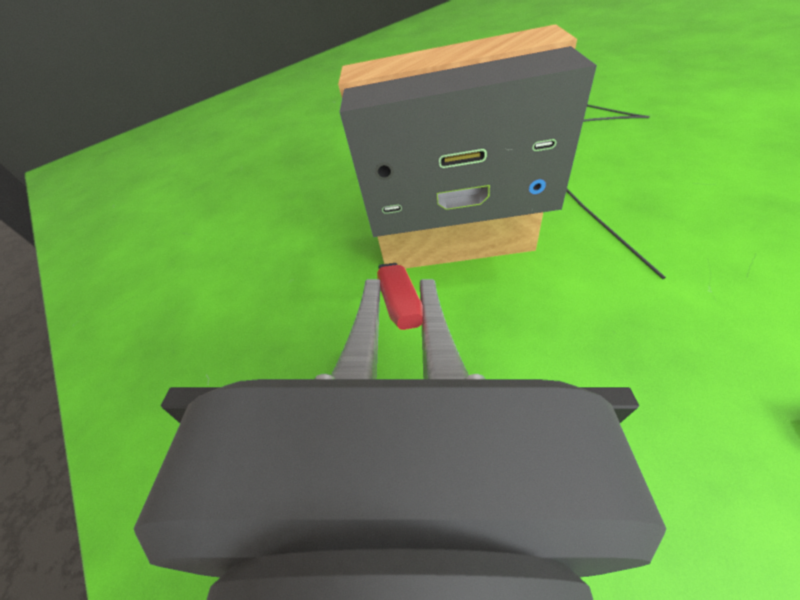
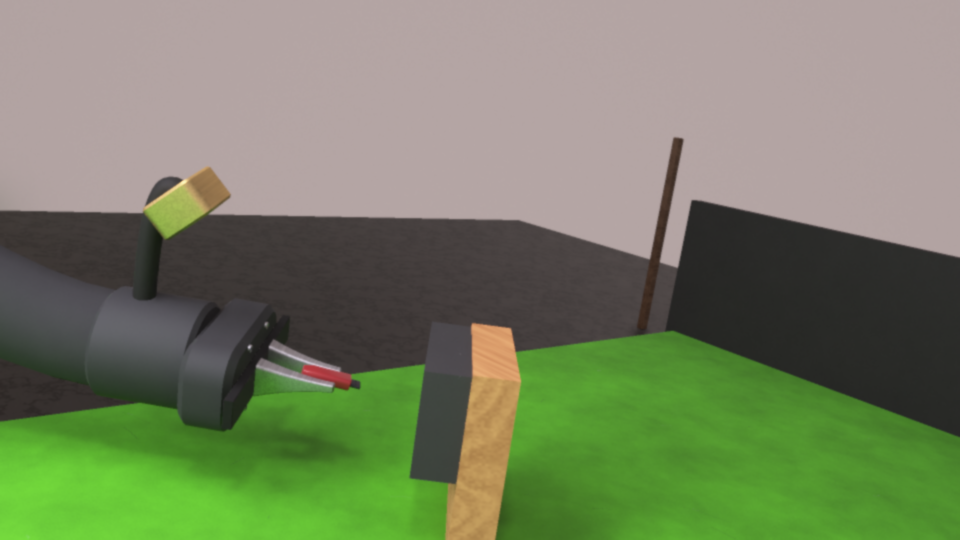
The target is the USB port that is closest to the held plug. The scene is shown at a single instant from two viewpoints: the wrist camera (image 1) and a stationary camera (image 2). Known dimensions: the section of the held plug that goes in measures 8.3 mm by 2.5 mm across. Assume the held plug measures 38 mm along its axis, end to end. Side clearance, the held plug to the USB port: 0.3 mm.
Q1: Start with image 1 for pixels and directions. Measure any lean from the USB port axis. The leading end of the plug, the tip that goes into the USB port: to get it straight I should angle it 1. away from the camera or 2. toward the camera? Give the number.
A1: 2

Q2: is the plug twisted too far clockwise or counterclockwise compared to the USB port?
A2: clockwise

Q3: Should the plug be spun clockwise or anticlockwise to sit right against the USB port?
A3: anticlockwise

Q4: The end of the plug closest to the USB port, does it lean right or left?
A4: It leans left.

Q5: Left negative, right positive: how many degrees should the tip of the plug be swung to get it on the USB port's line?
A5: 11°

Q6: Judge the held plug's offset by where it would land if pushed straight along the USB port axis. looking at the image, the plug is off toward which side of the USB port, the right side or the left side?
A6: the left side
